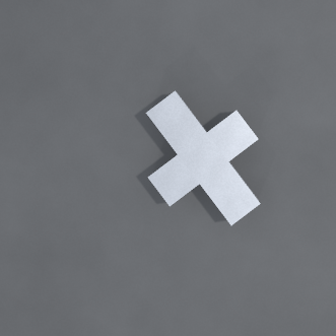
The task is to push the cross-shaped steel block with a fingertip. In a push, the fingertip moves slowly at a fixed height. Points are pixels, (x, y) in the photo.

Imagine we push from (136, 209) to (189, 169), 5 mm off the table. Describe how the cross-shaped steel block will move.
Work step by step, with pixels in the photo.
In the photo, it goes mostly right.
The center of mass is at (203, 157).
The push's line passes through the center of mass.
Pushing right, through the center of mass, slides it with almost no turn.
Answer: It slides along with almost no turn.
